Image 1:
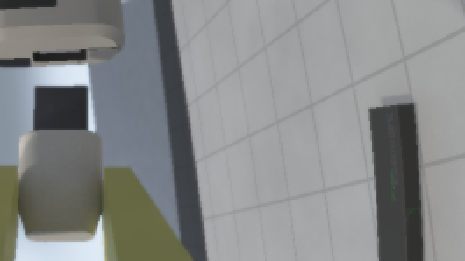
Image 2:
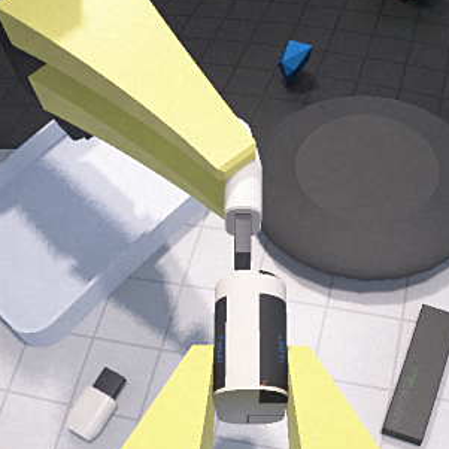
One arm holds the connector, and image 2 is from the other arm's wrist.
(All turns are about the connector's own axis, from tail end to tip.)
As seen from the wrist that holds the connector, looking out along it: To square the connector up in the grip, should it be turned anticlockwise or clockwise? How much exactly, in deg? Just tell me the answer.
3° clockwise
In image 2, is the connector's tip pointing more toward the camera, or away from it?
Toward
